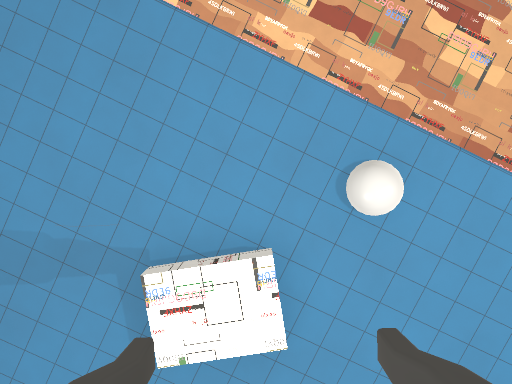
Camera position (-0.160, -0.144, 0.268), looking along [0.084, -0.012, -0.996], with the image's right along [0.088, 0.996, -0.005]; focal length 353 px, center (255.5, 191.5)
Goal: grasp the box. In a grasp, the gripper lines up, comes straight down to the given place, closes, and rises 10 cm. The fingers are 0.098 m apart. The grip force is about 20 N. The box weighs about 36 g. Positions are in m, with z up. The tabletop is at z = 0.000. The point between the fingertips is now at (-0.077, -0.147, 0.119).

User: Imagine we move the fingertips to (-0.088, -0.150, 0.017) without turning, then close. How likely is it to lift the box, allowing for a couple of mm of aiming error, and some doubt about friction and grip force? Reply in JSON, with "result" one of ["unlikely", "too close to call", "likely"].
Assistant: {"result": "unlikely"}

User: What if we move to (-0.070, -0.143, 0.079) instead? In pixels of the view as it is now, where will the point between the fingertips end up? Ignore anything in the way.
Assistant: (272, 323)

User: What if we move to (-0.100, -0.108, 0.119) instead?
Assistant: (350, 291)
